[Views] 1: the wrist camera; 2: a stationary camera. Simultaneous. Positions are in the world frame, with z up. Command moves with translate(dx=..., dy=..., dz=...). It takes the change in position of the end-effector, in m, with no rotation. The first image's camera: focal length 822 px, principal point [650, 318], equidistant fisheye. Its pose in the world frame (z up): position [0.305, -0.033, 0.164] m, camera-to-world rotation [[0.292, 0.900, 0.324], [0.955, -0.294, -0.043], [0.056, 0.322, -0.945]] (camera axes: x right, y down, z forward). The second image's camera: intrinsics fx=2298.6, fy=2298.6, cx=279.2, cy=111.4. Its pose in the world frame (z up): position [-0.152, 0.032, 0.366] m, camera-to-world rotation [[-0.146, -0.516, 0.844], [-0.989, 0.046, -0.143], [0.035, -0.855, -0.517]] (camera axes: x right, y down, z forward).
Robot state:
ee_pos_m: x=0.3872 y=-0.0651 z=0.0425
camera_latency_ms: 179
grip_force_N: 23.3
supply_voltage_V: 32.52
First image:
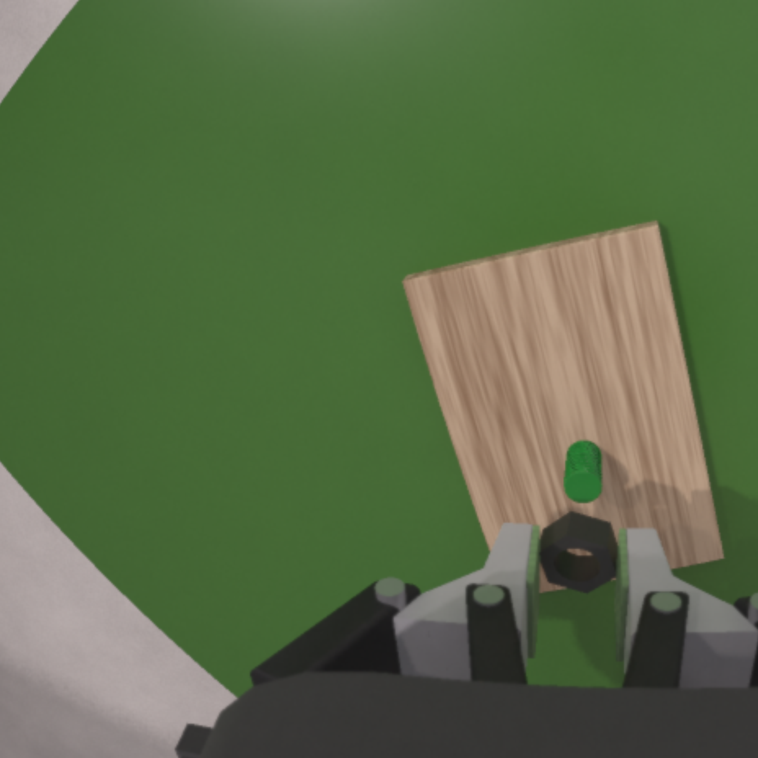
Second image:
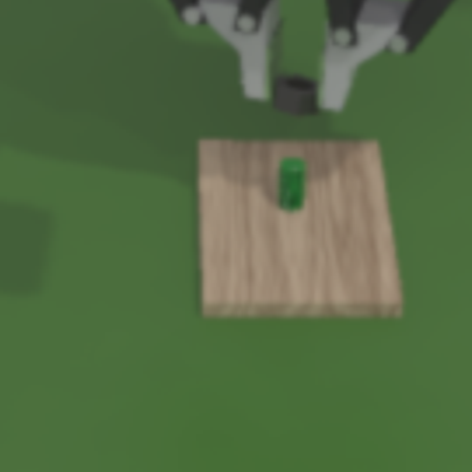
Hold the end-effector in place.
translate(dx=0.0000, dy=0.0000, dz=0.0000)
